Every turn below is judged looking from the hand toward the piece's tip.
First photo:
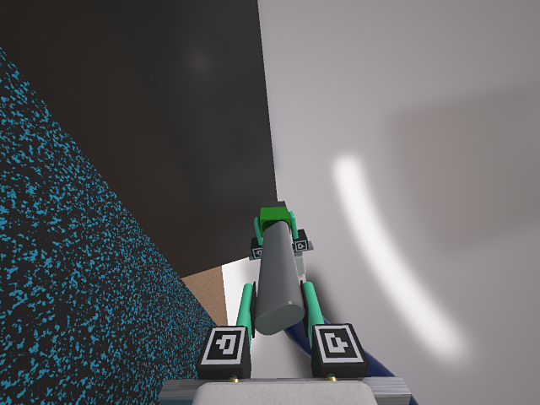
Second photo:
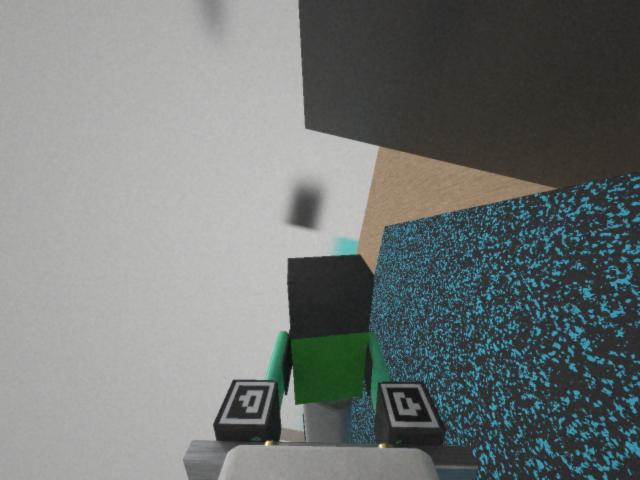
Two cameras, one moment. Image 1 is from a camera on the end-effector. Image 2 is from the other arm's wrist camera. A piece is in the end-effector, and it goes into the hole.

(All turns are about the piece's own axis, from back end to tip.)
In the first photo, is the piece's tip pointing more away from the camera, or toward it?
away
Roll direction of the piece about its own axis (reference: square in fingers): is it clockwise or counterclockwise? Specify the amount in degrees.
counterclockwise, 31 degrees
